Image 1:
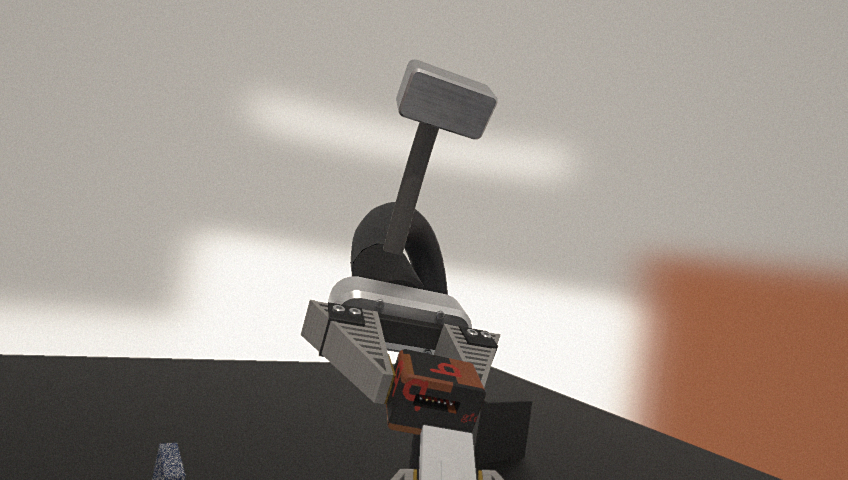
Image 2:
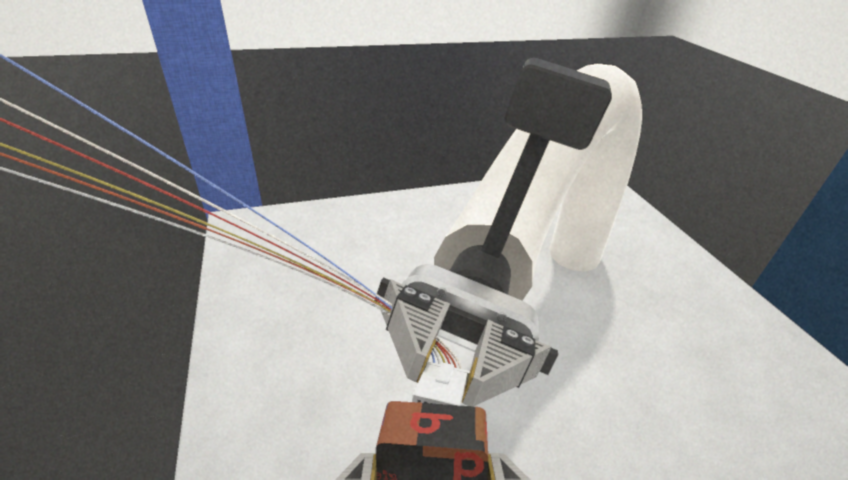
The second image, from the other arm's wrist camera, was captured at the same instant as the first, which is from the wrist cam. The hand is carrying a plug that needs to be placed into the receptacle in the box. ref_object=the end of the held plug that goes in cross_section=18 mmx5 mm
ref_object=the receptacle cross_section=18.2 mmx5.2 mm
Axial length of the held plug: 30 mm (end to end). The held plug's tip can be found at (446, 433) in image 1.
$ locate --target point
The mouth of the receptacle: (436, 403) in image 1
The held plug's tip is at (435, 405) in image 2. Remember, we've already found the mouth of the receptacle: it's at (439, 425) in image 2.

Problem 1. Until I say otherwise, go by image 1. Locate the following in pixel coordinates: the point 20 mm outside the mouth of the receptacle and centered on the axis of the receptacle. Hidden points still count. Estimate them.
(446, 440)
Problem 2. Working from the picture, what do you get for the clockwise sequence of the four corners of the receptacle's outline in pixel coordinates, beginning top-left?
(416, 393), (460, 402), (456, 413), (412, 405)
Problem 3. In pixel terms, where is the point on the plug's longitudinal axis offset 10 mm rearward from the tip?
(446, 457)
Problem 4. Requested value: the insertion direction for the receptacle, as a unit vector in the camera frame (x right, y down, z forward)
[-0.13, -0.26, 0.96]
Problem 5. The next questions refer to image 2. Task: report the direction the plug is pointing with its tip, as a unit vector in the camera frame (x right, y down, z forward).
[-0.21, 0.12, -0.97]
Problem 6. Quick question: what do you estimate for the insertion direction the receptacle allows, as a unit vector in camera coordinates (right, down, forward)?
[-0.10, 0.33, -0.94]
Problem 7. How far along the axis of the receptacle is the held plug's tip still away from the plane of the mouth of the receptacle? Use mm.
12.9 mm
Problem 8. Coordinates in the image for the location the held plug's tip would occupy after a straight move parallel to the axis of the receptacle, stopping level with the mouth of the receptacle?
(432, 431)
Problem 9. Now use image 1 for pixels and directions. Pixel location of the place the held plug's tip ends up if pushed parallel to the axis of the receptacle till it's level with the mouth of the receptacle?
(440, 410)
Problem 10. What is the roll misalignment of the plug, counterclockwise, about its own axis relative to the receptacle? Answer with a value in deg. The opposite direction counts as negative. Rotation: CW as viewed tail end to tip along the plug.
6
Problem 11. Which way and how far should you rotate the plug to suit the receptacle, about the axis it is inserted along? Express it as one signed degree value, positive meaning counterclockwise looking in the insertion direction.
-6°
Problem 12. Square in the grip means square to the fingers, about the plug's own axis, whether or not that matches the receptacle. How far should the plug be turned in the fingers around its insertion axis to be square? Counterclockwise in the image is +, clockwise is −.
12°
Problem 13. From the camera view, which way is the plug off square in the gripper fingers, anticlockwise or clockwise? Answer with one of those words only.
clockwise
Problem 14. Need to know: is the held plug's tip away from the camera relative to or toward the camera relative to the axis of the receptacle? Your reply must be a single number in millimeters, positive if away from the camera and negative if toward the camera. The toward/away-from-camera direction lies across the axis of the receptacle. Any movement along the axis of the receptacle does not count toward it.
3.5
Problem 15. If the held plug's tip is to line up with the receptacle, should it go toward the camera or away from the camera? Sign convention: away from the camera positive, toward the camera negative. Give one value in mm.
-3.5
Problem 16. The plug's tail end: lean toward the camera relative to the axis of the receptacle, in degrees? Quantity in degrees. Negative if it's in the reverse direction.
-7
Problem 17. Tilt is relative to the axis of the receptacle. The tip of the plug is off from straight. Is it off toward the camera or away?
toward
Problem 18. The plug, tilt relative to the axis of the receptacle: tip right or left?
Right
